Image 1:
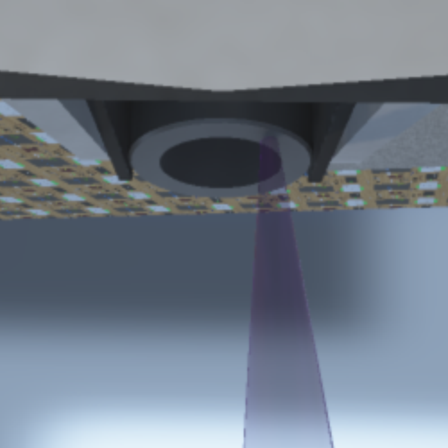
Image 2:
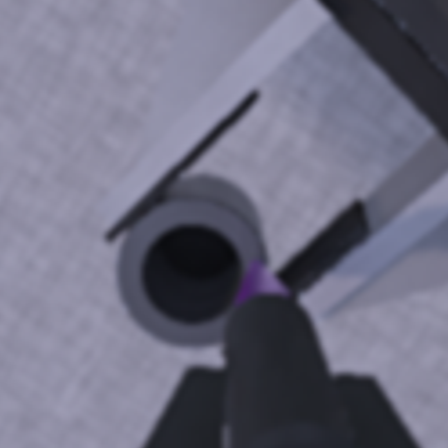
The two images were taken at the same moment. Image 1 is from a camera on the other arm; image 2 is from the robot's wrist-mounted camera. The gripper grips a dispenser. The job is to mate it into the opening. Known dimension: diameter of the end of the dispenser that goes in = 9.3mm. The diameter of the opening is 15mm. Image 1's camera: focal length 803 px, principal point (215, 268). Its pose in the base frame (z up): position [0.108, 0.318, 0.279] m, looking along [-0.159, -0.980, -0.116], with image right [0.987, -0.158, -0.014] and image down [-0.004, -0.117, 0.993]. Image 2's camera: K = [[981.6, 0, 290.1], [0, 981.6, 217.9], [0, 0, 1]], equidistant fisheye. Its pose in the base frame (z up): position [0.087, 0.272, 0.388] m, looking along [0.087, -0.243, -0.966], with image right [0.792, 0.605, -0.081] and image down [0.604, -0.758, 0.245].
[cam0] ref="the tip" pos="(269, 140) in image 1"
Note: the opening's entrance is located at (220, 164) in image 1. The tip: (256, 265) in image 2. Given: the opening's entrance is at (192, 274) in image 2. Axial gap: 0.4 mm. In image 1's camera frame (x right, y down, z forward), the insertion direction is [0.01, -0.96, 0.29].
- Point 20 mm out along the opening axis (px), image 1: (220, 324)
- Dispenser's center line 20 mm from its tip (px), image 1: (279, 313)
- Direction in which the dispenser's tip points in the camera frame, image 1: [-0.04, -0.96, 0.28]
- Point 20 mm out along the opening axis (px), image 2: (185, 304)
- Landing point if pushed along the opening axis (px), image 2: (256, 265)
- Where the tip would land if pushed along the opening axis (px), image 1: (269, 136)

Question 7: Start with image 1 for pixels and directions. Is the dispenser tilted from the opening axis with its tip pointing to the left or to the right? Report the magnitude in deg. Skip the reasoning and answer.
2 degrees left

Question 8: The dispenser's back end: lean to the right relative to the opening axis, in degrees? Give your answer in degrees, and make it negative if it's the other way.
+2

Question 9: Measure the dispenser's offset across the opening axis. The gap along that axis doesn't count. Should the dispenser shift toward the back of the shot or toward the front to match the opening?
Toward the back

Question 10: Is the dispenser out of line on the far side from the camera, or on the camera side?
On the camera side, 7.4 mm.

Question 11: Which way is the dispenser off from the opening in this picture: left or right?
right

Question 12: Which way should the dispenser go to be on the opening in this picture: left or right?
left
